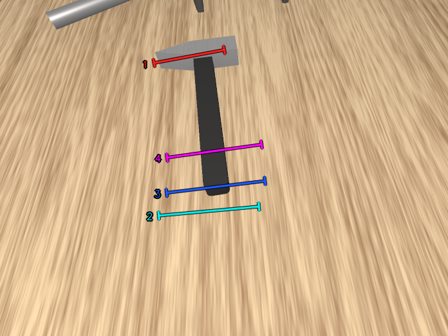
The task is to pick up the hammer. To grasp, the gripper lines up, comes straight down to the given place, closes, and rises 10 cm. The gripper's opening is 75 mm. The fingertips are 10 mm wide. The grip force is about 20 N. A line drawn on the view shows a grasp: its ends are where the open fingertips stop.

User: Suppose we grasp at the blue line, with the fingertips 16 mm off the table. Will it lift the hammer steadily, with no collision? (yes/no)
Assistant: no
